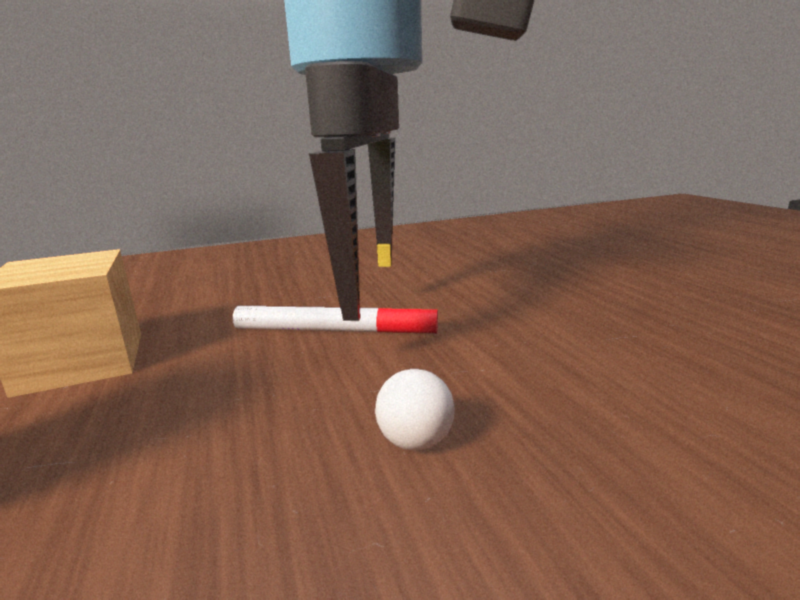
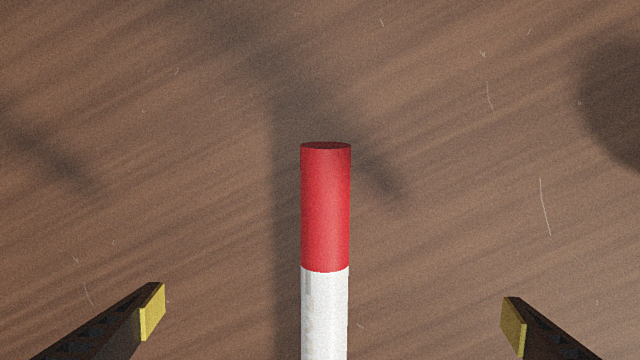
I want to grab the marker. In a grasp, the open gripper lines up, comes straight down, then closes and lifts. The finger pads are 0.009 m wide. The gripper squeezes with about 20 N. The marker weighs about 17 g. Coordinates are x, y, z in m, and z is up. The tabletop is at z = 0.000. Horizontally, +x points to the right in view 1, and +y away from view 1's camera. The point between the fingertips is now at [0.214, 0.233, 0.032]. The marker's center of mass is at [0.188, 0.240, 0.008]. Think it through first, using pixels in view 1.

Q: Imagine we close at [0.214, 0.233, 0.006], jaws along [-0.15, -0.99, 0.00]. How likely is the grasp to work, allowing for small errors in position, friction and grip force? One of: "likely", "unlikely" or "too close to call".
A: Open fingertips: [356, 359] and [386, 299]
Their height above the table: 0.006 m
Way in: clear.
The fingers overlap it by 0.010 m from their tips.
Width at the pads: 0.015 m
Once gripped, the pads press on it head-on.
Weight: about 17 g
Center of mass: [335, 319], 0.028 m horizontally from the middle of where it's gripped
The pads can hold that.
Answer: likely
